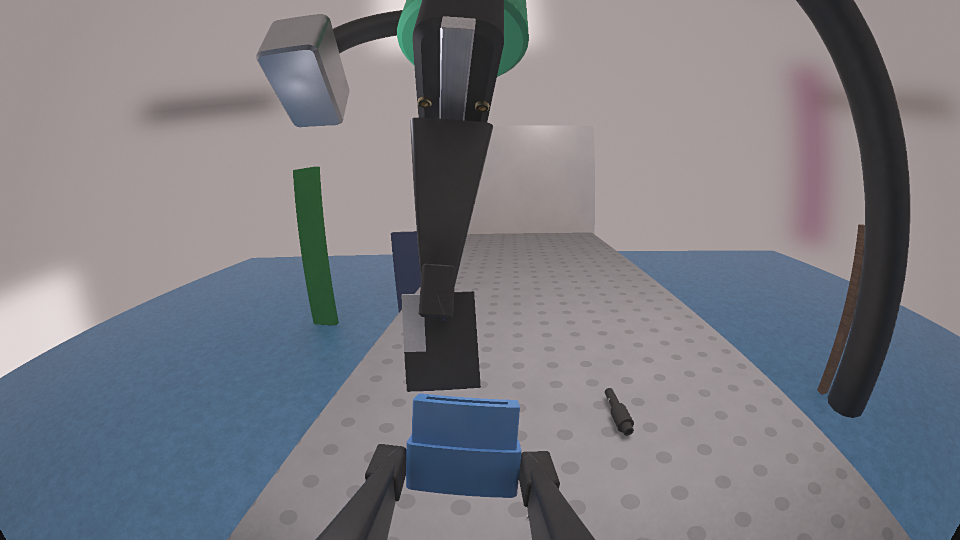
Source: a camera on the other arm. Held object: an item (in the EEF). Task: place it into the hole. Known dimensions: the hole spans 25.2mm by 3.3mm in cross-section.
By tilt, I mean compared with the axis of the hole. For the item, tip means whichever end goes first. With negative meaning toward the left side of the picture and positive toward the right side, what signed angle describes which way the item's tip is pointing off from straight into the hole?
+7.0°
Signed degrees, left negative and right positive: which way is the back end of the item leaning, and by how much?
-7.0°
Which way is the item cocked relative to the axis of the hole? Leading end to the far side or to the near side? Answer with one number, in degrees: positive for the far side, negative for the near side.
-3.8
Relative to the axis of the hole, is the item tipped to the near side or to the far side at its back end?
far side
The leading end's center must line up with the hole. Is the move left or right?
right
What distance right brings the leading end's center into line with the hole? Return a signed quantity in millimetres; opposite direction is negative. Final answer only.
7.4
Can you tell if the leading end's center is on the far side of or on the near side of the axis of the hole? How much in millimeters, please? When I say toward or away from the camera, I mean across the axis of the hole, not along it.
7.0 mm to the far side
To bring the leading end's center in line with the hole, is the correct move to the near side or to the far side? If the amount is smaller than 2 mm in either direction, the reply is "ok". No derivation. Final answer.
near side
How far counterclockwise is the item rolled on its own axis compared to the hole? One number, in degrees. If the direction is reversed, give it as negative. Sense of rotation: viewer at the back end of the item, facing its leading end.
7.4
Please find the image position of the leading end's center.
(443, 389)
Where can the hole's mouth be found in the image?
(466, 401)
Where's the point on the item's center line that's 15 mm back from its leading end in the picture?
(440, 344)
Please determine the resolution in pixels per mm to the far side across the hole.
0.8
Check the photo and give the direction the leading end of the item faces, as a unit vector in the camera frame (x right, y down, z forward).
[0.07, 0.97, -0.22]
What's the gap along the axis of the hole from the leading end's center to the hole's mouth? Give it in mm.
1.6 mm
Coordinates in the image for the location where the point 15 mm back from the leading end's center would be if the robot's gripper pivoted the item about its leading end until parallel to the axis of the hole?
(446, 344)
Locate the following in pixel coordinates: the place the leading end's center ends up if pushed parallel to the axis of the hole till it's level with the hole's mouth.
(443, 394)
